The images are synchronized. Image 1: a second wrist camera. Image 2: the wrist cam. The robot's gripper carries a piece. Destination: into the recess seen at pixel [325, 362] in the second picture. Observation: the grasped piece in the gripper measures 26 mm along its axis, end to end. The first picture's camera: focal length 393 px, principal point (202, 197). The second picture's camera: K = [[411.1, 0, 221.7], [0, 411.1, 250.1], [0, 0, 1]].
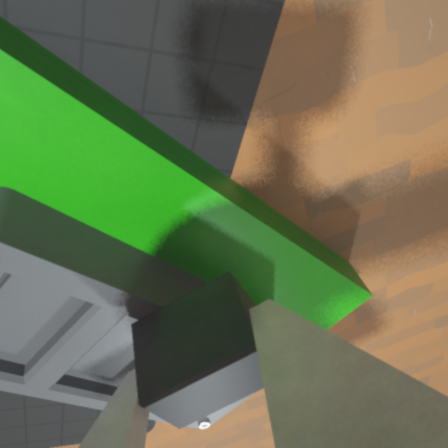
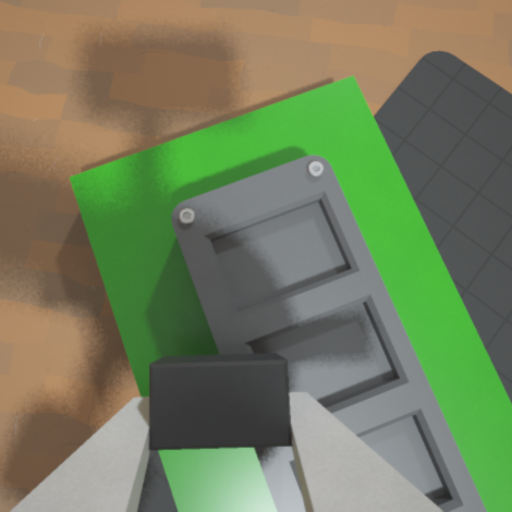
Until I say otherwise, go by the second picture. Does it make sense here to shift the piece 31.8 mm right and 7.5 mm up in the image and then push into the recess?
No. Roll the piece 19° counterclockwise, as seen from its rear end. Then make that move, and push it straight in.
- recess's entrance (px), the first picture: (121, 364)
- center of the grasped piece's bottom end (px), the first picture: (194, 311)
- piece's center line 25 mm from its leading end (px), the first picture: (214, 388)
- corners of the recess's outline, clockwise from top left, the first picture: (54, 388), (125, 319), (187, 341), (117, 401)
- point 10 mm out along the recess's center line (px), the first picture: (123, 393)
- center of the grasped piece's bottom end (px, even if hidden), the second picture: (221, 388)
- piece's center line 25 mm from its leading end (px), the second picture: (219, 404)
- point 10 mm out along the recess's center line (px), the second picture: (334, 365)
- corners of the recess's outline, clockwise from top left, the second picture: (250, 346), (367, 300), (402, 379), (281, 427)
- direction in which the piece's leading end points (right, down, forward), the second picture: [0.01, 0.18, 0.98]
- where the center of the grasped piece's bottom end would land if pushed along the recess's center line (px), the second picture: (221, 388)
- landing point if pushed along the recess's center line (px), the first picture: (194, 311)
